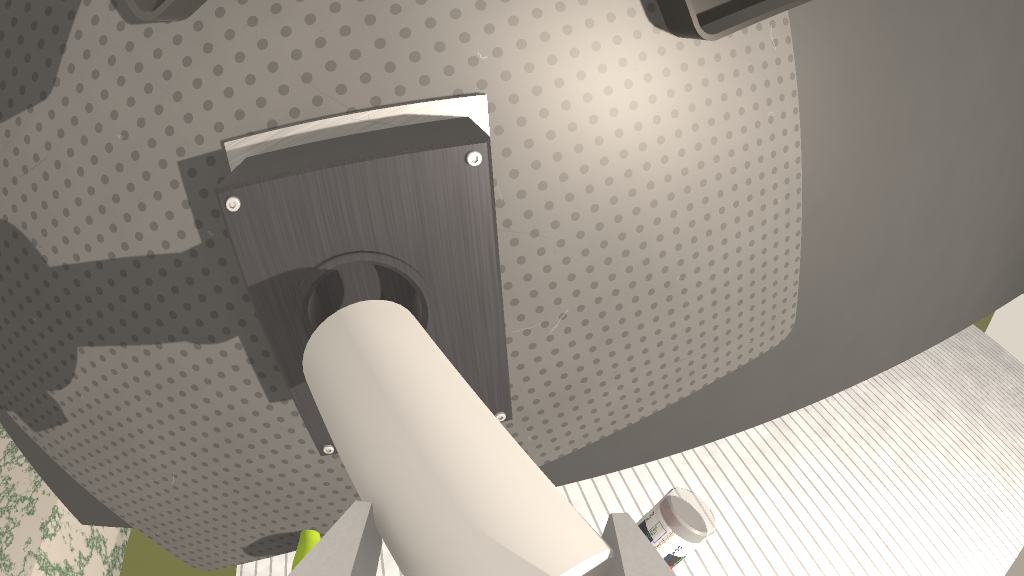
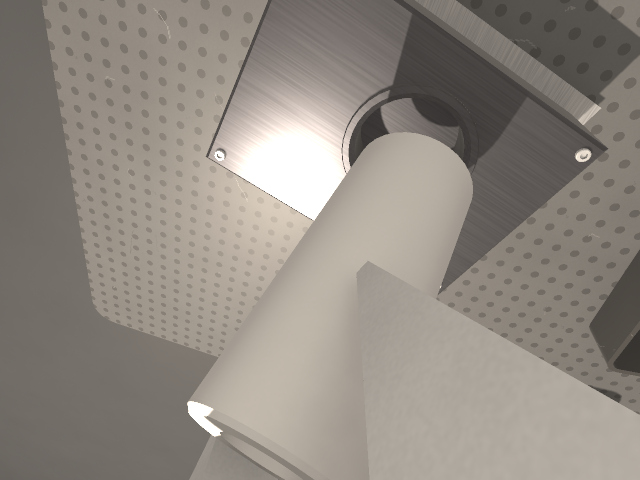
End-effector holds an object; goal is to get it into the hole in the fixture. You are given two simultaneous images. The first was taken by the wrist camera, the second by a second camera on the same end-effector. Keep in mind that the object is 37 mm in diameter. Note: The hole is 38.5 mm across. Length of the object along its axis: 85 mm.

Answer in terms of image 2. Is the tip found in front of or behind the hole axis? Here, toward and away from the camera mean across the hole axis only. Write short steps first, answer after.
Image 2: tip at [411, 184], hole at [407, 154]
Image 1: tip at [363, 354], hole at [364, 318]
Let g be the gap along the axis, d the offset away from image 2's camera, and s the offset to the right in image 2
s ≈ 1.4 mm
In image 2 it looks 9.2 mm out along the axis: 0.38 g + 0.93 d - 0.01 s = 9.2
In image 1 it looks 10.2 mm out along the axis: 0.55 g - 0.64 d - 0.54 s = 10.2
Solving: g = 21.3 mm, d = 1.2 mm
=> Behind
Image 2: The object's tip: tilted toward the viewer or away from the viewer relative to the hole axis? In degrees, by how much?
Toward, 12°
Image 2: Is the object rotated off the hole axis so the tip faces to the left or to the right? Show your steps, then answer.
Tip at [411, 184]
50 mm back along its center line: [344, 311]
If it were straight, that would be at [409, 292]
The difference has a component of 66.5 px to the left
At about 4.5 px/mm, that's 66.5 / 4.5 = 14.8 mm
Its back end leans asin(14.8 / 50) = 17° that way, so its tip points to the right
=> Right
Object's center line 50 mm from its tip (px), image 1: [447, 487]
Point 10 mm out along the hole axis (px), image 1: [364, 336]
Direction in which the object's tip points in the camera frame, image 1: [-0.57, -0.50, 0.65]
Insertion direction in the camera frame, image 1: [-0.25, -0.49, 0.83]
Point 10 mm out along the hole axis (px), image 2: [407, 166]
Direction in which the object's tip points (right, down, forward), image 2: [0.45, -0.69, 0.57]
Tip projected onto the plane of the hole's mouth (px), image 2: [411, 157]
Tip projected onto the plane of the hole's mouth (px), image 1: [364, 314]
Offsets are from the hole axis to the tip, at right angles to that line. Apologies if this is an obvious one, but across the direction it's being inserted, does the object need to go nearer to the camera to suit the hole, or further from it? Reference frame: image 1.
further
